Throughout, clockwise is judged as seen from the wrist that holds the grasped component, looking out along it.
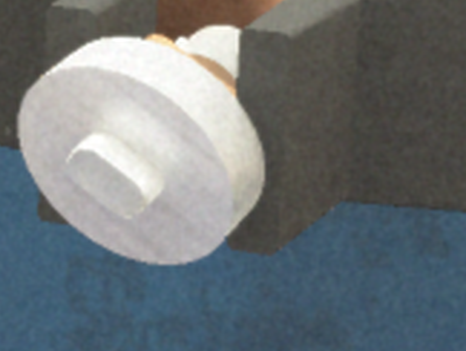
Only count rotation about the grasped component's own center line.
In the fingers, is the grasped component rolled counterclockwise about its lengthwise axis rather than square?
Yes
